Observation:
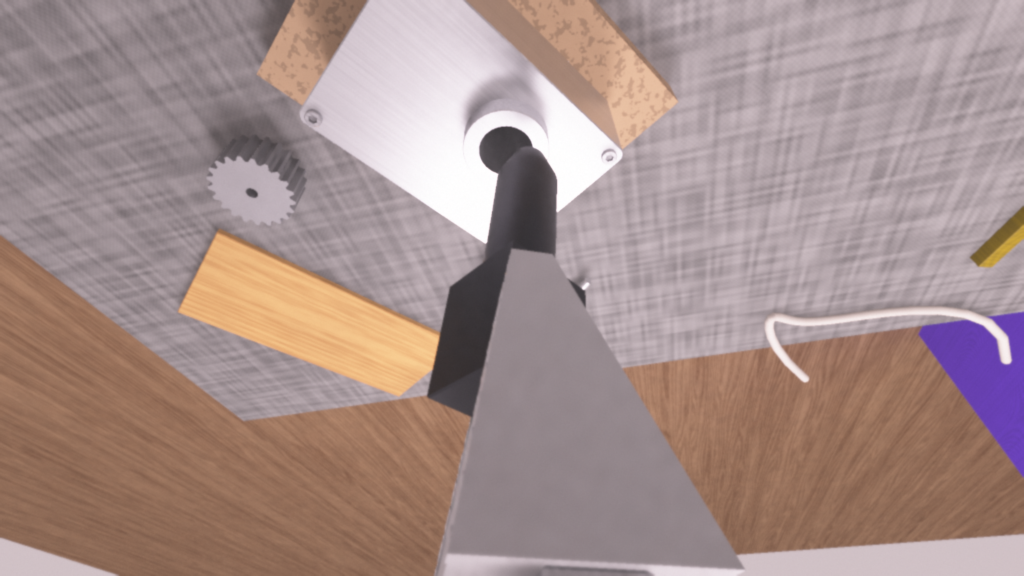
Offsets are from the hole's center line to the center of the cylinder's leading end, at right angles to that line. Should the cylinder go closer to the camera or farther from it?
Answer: Farther
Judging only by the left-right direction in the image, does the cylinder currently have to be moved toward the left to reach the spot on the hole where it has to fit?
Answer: Yes
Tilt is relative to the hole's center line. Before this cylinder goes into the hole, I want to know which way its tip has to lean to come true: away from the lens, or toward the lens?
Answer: Away from the lens
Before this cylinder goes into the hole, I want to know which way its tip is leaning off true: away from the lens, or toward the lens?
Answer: Toward the lens
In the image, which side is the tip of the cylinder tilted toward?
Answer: Right
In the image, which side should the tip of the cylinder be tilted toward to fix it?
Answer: Left
